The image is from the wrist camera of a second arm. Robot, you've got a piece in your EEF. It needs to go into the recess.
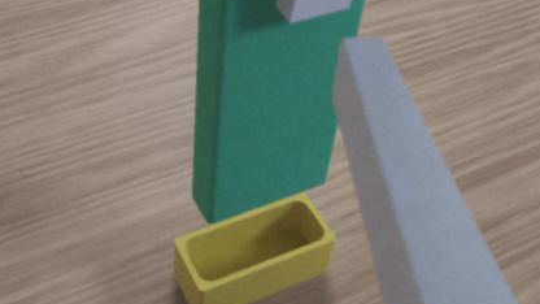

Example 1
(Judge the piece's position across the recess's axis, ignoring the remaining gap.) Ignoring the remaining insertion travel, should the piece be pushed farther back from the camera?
No.

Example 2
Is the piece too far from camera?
Yes

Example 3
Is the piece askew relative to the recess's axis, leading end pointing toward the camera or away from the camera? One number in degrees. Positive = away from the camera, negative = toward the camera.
0.0

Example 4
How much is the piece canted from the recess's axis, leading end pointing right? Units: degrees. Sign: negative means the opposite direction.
0.0

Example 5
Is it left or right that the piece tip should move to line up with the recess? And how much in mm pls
1 mm right

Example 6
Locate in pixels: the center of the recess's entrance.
[255, 239]

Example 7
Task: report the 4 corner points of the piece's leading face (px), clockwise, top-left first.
[194, 196], [304, 158], [323, 183], [210, 224]

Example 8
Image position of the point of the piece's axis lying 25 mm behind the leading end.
[267, 124]

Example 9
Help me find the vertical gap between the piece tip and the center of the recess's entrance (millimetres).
19

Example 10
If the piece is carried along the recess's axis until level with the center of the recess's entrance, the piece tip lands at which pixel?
[254, 232]

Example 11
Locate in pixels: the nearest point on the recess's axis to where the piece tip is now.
[261, 197]

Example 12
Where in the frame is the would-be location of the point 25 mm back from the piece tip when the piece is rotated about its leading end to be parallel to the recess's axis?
[267, 124]

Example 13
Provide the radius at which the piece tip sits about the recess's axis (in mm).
2

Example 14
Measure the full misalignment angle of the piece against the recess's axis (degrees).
0.0
